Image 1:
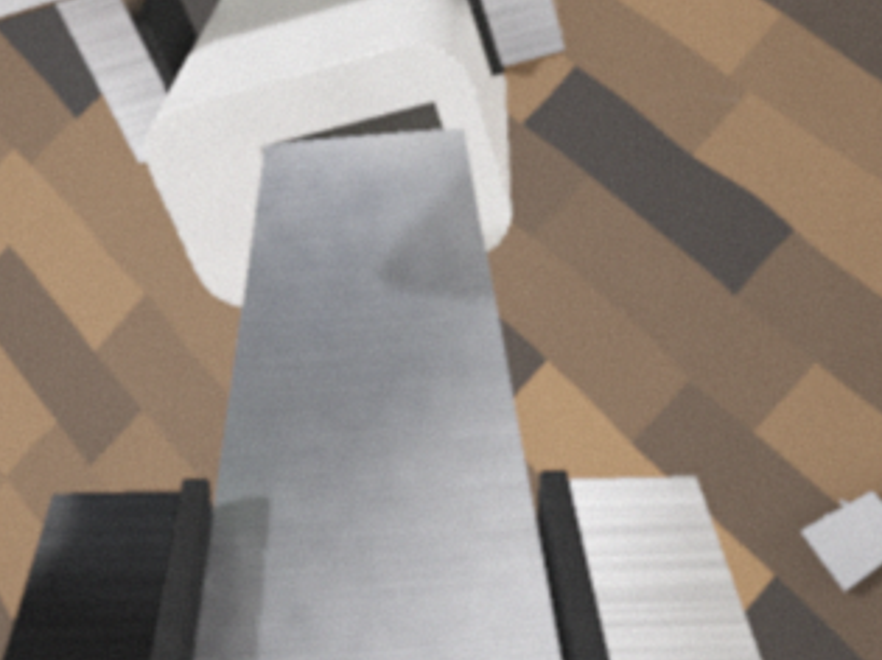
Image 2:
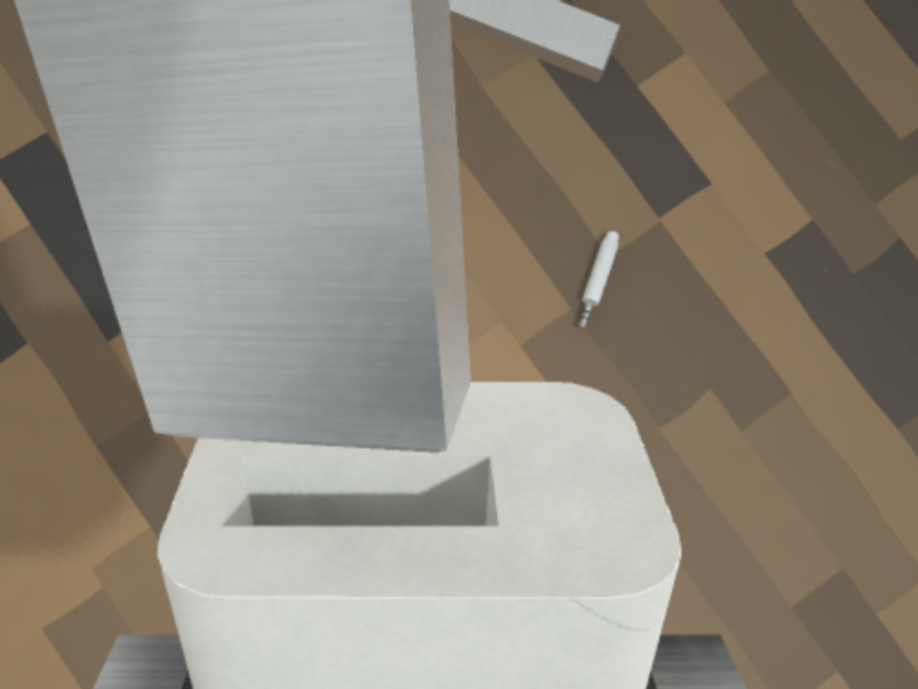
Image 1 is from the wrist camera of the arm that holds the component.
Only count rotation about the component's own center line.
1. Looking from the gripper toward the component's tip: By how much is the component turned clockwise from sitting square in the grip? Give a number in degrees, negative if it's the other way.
-4

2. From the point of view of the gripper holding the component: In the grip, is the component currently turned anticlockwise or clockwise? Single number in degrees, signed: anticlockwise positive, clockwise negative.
4

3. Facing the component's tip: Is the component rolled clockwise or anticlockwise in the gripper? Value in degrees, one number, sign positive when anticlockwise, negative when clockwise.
-4
